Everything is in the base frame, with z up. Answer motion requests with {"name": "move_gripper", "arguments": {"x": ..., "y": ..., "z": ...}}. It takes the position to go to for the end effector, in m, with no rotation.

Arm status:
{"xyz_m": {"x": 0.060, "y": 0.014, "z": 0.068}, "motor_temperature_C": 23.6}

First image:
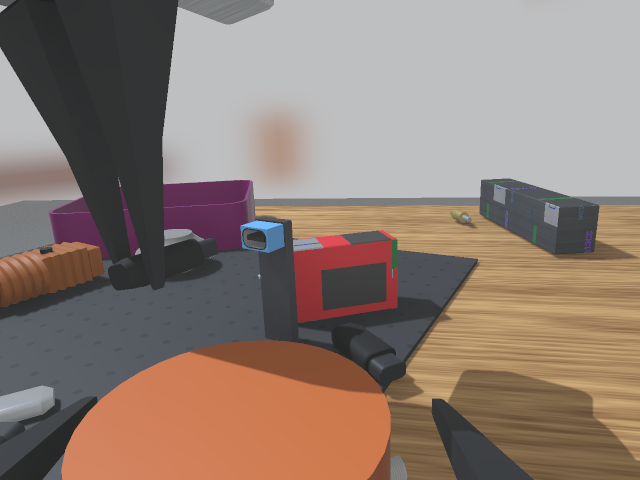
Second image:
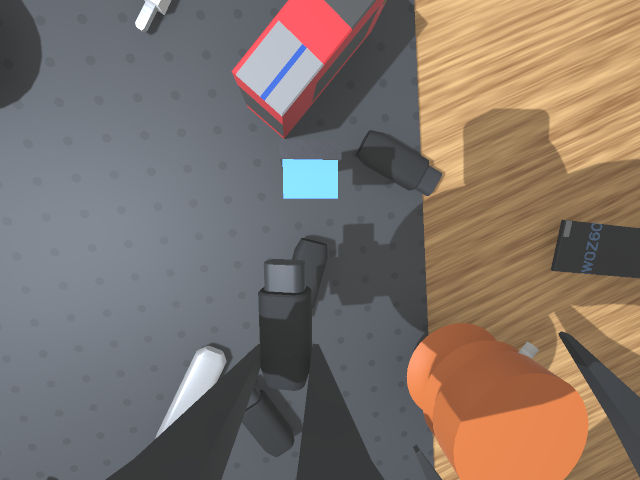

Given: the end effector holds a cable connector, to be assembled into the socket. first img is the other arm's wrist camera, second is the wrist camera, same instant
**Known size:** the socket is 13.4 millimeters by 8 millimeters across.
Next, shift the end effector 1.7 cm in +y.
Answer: {"name": "move_gripper", "arguments": {"x": 0.060, "y": 0.031, "z": 0.068}}
